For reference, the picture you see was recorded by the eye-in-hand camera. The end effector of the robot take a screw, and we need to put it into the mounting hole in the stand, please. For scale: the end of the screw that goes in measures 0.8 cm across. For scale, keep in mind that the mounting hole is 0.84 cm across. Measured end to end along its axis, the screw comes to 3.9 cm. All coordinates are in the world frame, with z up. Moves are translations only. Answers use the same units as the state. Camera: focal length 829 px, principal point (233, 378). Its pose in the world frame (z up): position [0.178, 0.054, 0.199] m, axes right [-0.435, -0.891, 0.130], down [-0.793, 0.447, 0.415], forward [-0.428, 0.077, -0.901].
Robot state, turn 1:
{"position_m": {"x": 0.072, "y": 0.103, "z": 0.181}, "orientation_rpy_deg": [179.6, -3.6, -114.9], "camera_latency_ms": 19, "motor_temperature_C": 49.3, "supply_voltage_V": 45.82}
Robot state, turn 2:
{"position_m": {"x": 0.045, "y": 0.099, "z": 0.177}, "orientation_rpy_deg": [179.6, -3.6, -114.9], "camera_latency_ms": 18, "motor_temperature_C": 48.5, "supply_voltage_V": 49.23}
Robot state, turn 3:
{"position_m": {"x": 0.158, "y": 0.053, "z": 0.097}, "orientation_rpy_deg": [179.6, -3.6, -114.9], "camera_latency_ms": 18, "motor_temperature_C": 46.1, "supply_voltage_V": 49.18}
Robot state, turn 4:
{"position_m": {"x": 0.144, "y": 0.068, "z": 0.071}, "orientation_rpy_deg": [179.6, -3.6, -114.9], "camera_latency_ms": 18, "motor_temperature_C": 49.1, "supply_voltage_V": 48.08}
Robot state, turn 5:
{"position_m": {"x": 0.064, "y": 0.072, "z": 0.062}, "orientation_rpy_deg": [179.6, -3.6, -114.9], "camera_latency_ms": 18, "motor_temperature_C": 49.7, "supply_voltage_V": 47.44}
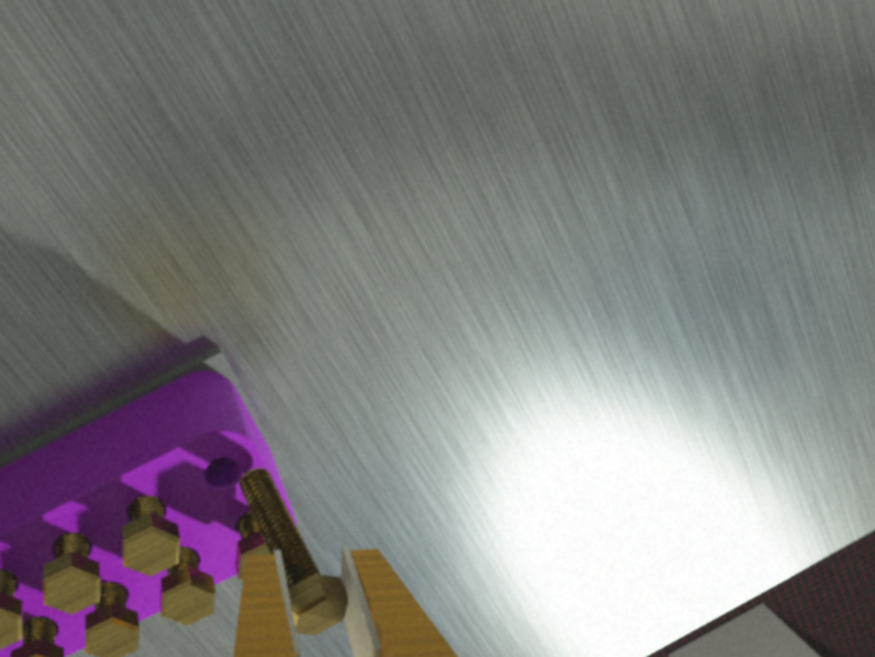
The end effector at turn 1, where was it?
{"x": 0.072, "y": 0.103, "z": 0.181}

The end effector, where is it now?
{"x": 0.064, "y": 0.072, "z": 0.062}

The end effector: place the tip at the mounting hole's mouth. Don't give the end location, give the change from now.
{"x": 0.003, "y": 0.006, "z": -0.003}

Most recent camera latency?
18 ms
